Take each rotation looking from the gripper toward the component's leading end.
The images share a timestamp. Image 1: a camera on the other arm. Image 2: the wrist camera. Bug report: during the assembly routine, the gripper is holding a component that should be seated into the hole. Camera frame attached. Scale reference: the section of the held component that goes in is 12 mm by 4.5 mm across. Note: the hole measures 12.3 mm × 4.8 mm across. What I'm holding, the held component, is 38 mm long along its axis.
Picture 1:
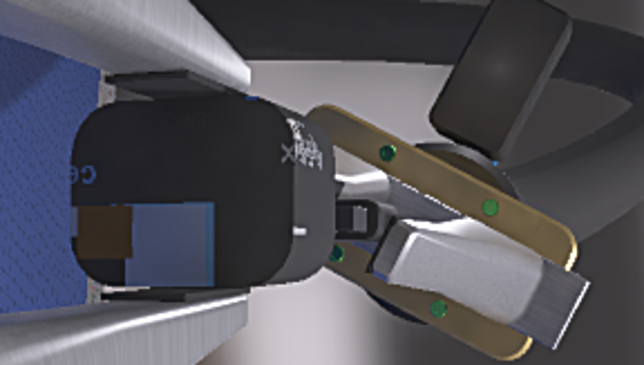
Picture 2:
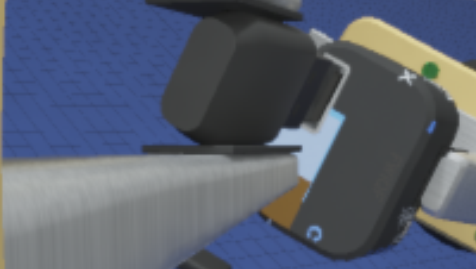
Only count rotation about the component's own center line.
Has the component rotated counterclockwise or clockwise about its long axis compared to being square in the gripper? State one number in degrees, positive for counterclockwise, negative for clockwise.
-28
